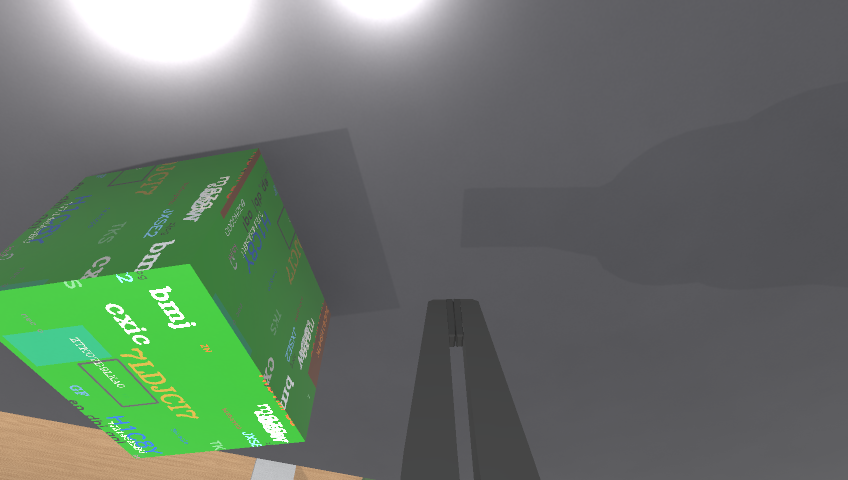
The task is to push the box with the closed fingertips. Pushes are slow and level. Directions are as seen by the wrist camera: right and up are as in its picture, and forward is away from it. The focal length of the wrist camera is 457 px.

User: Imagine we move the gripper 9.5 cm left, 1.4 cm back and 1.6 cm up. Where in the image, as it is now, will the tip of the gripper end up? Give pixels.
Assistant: [126, 255]

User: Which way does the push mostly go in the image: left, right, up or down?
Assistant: left

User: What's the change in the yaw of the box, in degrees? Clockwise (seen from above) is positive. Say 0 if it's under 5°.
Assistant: -46
